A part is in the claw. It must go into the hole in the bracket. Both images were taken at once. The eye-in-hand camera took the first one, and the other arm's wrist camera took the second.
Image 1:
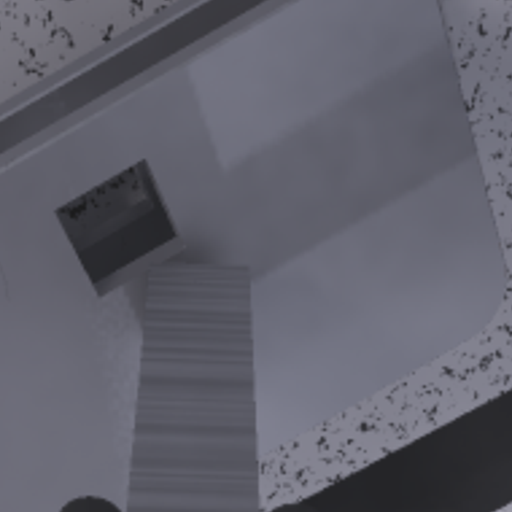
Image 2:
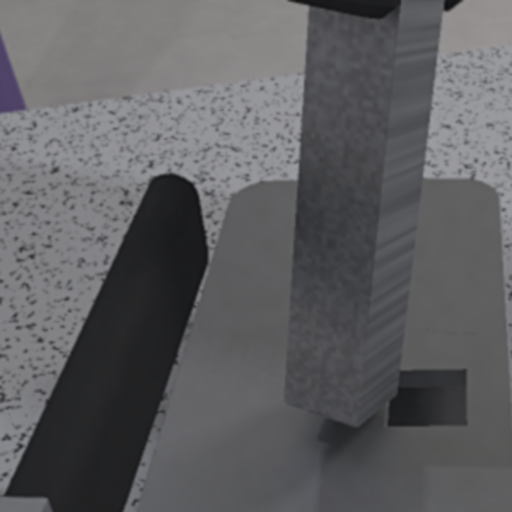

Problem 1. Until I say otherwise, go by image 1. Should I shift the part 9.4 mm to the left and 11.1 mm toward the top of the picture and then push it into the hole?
No. Tilt the part's back end 19 degrees to the right, pivoting on its tip. Turn it 25 degrees anticlockwise, as seen from its back end. Then make that move, and push it straight in.
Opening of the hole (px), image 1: (121, 230)
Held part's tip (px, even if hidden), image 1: (198, 309)
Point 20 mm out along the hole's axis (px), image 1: (165, 291)
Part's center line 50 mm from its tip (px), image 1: (193, 494)
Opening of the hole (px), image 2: (426, 397)
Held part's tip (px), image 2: (341, 401)
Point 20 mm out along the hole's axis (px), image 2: (421, 307)
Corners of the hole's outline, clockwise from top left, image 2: (388, 370), (466, 369), (467, 425), (384, 427)
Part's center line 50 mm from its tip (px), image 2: (369, 97)
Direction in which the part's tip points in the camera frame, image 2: [-0.15, 0.89, 0.43]
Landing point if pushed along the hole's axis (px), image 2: (343, 417)
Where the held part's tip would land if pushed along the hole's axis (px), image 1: (190, 298)
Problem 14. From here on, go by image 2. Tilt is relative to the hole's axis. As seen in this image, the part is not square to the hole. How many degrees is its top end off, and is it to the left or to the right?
11 degrees, to the right
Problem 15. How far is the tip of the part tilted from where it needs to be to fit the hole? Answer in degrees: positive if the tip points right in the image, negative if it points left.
-11°
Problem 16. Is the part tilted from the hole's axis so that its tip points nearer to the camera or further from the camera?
Nearer
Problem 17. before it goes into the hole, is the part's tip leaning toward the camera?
yes
